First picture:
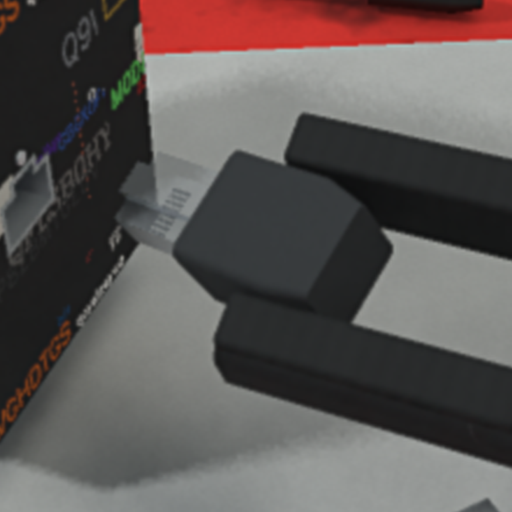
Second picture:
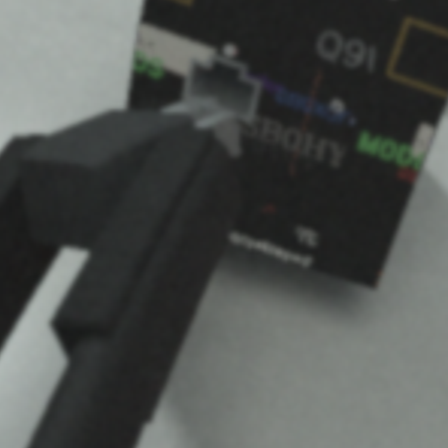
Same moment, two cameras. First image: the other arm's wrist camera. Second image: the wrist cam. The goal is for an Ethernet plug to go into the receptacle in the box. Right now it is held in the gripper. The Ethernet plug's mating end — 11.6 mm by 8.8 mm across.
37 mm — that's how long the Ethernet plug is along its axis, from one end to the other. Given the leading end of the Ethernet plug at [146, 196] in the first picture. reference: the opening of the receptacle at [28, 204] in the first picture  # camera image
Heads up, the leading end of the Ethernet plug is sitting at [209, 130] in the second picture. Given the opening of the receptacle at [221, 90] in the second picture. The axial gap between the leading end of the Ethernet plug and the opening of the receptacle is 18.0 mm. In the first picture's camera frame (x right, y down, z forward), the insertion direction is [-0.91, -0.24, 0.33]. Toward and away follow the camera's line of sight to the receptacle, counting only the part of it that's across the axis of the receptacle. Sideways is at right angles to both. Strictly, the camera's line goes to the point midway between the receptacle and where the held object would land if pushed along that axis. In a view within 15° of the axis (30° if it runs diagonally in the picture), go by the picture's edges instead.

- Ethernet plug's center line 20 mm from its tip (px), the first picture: [251, 235]
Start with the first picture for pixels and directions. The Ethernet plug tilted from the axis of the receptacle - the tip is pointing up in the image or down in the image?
up
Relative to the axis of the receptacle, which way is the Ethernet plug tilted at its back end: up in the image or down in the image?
down
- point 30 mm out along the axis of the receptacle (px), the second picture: [161, 186]
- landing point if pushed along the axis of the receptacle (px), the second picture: [242, 77]
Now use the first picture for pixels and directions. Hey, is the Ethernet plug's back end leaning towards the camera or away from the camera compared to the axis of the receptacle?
towards
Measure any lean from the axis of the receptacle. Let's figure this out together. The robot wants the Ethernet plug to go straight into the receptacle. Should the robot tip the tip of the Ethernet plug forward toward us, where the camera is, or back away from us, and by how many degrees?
Forward toward us, 20 degrees.
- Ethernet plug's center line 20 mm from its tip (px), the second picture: [135, 167]
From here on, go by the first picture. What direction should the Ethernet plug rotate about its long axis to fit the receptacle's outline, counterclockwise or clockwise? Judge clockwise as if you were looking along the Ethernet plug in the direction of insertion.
clockwise
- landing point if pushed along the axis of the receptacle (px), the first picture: [35, 167]
